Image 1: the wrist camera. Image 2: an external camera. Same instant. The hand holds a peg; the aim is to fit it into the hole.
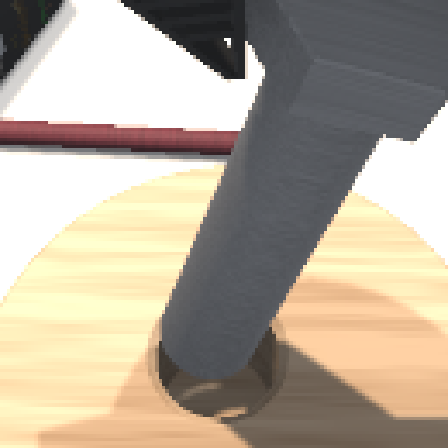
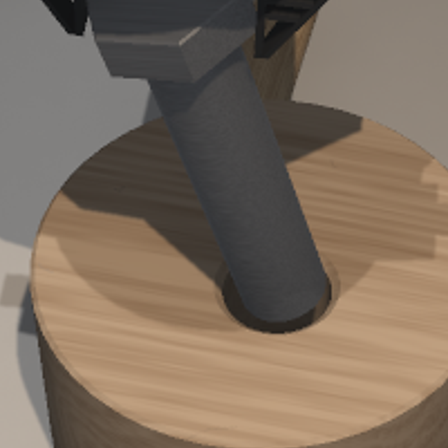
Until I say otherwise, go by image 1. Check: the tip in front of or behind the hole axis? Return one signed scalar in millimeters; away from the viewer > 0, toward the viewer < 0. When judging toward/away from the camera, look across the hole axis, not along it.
3.0
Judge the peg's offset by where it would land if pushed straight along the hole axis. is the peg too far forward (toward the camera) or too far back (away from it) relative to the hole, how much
too far back, 3.0 mm
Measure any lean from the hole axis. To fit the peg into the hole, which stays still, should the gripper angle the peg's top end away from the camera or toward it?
Angle the top end 5 degrees toward the camera.
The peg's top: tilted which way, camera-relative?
Away from the camera.
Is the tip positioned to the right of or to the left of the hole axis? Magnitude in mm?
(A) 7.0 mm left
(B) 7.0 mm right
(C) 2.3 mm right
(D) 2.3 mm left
D
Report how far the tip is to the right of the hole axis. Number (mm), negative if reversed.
-2.3
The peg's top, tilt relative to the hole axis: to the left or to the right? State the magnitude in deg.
right, 14°
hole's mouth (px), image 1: [218, 352]
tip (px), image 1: [207, 332]
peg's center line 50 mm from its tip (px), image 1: [274, 201]
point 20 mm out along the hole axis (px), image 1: [219, 313]
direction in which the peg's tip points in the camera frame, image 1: [-0.29, 0.65, 0.70]
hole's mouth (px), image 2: [277, 285]
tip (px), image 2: [283, 286]
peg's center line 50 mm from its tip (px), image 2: [229, 151]
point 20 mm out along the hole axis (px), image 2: [277, 231]
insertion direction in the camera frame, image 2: [-0.08, 0.66, 0.75]
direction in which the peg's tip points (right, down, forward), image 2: [0.17, 0.62, 0.77]
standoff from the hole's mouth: 3.7 mm
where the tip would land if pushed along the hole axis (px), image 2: [283, 296]
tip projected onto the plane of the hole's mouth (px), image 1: [207, 339]
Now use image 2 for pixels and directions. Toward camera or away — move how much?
3.4 mm away from the camera.
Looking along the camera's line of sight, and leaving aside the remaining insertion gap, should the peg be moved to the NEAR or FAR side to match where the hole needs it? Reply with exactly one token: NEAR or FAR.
FAR
